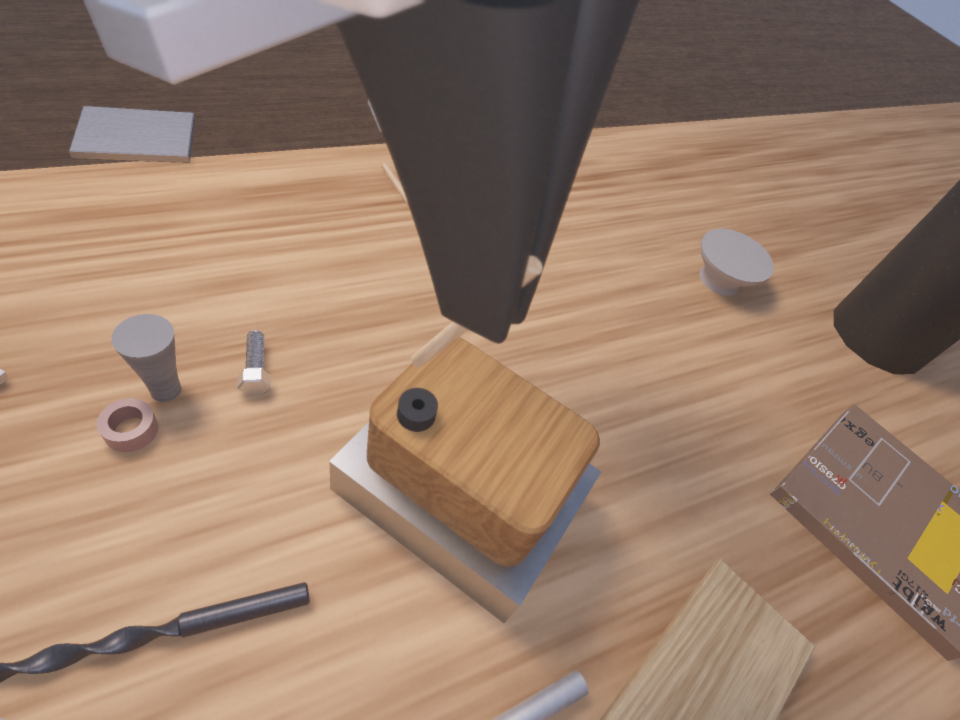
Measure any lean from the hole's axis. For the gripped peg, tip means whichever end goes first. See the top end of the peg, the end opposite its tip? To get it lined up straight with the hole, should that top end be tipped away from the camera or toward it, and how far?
Away from the camera, 13 degrees.
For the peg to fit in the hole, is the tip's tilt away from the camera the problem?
Yes
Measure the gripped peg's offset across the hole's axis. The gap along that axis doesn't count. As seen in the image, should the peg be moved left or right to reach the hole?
Right
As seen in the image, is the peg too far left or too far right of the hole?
Too far left
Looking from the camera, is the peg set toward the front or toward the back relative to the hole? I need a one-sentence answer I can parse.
It is set toward the front.
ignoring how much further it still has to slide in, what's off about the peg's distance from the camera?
it's too close
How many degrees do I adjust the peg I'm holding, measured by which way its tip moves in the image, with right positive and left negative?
19°
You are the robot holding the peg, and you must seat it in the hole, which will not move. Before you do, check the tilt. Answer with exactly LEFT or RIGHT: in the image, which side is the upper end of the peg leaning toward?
RIGHT
